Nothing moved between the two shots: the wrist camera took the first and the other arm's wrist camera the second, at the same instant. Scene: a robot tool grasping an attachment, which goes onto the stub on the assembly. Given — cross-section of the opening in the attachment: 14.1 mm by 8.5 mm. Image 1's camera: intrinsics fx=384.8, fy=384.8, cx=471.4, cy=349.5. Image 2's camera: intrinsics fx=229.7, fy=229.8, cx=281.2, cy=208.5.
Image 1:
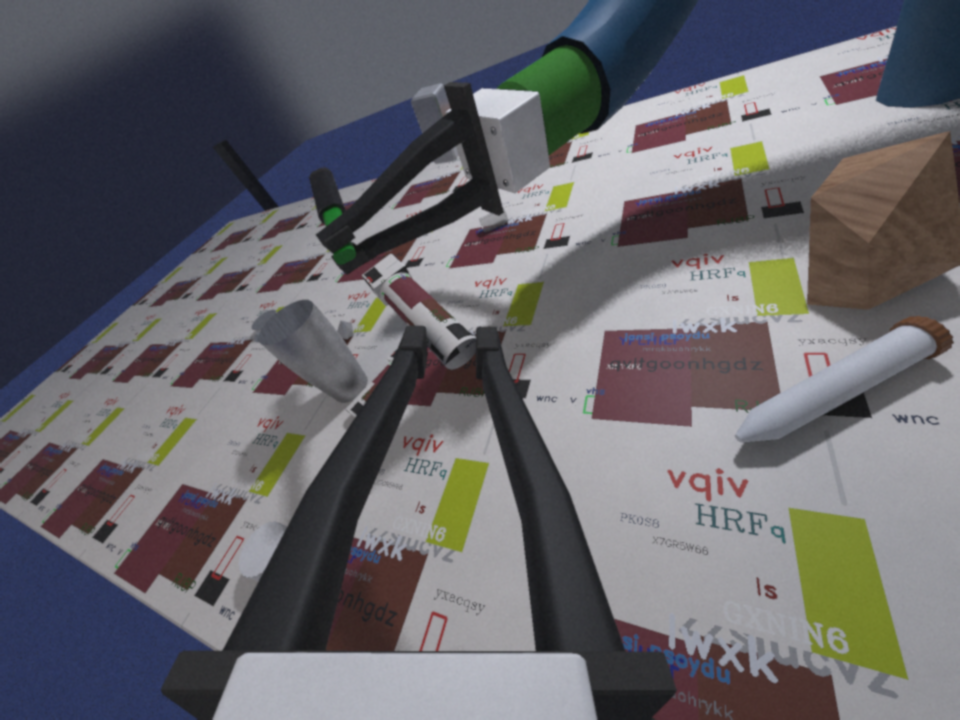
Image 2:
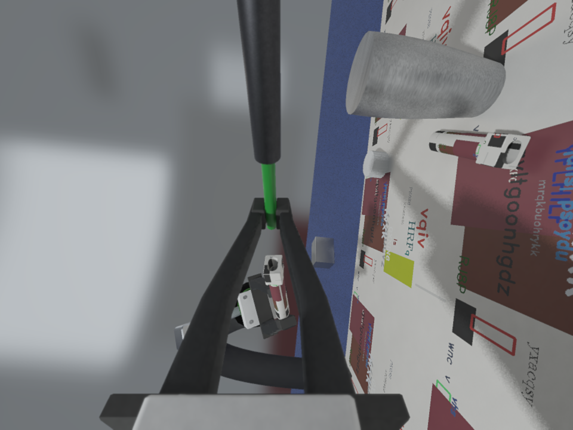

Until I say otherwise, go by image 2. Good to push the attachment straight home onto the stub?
No. Swing the attachment's rear end 5.4° to the left and 14.0° further from the camera, pivoting on its leading end. Turn it 2.4° clockwise, as seen from its rear end. Shift the attachment 1 mm to the right and 17 mm further from the camera. Then slide it straight on.
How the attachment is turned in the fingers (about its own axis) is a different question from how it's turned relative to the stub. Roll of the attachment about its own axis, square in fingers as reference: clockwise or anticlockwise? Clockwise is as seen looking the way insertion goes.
Anticlockwise
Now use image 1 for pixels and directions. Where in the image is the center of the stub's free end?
(344, 256)
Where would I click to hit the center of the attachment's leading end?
(382, 273)
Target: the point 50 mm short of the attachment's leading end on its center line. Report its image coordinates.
(432, 324)
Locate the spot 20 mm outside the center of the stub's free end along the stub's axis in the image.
(350, 273)
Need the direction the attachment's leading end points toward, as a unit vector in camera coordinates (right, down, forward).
[-0.59, -0.57, 0.57]
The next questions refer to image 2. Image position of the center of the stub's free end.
(271, 222)
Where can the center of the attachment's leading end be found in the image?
(272, 264)
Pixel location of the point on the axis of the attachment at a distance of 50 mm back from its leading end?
(279, 298)
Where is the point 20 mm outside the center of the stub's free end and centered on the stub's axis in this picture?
(272, 237)
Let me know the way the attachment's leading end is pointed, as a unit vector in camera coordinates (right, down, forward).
[-0.11, -0.79, -0.60]
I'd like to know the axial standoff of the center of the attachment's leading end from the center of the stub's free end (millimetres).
35 mm
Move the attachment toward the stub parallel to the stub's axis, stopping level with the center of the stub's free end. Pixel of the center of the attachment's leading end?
(271, 241)
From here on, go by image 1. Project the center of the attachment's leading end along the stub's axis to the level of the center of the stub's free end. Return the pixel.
(370, 244)
